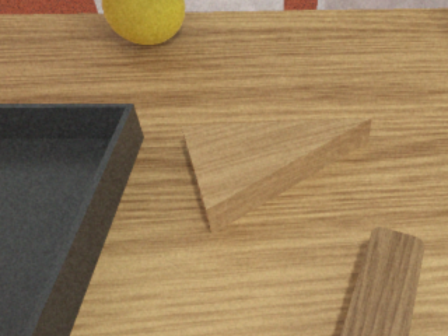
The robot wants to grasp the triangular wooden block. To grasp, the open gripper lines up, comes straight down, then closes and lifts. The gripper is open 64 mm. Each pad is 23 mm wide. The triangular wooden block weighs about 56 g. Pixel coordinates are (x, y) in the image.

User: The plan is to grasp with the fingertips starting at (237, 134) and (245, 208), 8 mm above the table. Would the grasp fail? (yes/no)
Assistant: yes
